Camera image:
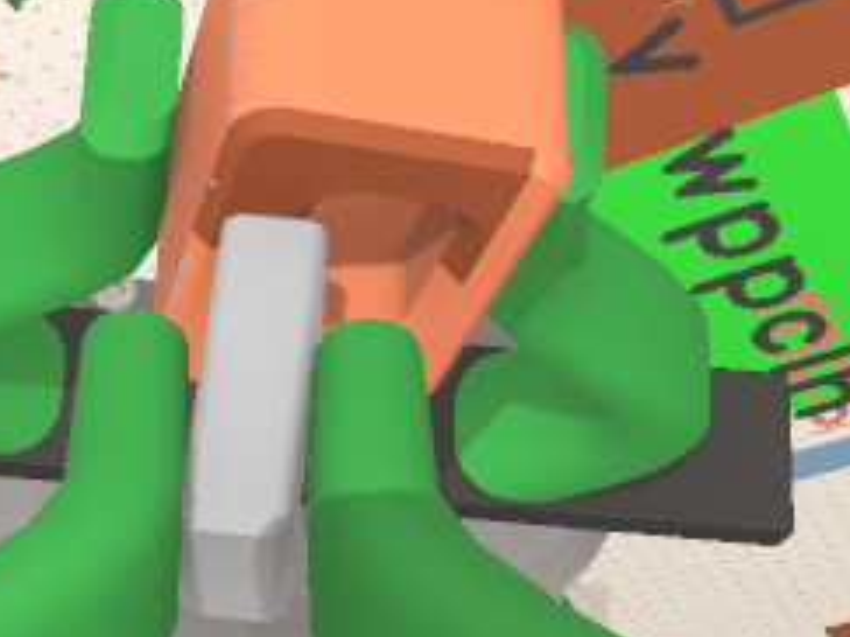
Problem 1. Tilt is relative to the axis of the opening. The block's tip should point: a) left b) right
a
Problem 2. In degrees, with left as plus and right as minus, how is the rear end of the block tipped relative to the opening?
+5°
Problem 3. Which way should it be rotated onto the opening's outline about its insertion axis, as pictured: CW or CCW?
CW
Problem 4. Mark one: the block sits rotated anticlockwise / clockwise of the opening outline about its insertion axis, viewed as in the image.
anticlockwise
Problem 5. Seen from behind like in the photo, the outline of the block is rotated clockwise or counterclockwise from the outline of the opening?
counterclockwise
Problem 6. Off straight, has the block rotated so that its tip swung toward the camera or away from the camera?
Away from the camera
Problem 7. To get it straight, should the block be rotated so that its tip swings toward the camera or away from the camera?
Toward the camera
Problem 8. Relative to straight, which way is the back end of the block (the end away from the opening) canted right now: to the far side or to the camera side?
Camera side
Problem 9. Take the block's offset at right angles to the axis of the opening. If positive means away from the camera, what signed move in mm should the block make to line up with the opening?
+2.8 mm
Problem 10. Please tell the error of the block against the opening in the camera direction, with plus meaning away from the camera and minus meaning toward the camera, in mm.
-2.8 mm
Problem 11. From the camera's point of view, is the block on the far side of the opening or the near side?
The near side
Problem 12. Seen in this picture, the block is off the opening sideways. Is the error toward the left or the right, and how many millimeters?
Toward the left, 6.3 mm
